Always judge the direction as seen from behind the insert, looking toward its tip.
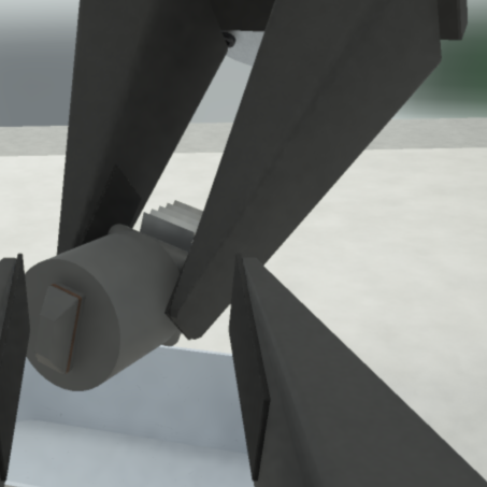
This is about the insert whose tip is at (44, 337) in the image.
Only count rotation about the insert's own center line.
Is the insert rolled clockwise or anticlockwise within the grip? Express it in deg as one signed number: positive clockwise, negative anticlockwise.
-11.1
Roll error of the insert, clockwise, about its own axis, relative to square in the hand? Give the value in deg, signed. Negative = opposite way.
-11.1
